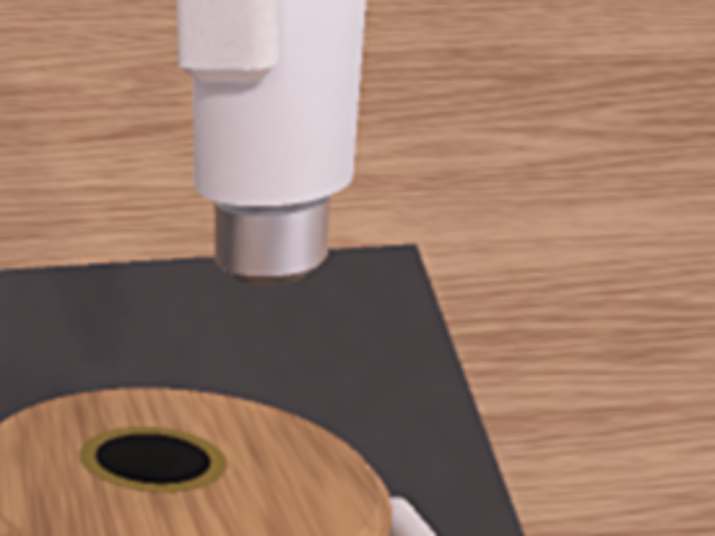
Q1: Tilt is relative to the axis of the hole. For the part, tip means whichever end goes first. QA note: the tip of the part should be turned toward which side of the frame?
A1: Left
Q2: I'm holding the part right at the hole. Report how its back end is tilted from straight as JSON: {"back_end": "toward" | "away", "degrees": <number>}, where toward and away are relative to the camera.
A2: {"back_end": "toward", "degrees": 6}
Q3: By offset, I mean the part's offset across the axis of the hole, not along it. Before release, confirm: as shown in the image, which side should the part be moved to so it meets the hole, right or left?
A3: Left
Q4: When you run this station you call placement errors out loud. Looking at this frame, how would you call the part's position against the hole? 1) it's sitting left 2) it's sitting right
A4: 2
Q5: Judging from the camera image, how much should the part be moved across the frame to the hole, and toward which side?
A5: 14 mm toward the left
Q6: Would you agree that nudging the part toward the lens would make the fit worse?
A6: No
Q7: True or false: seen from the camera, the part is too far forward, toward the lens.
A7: False
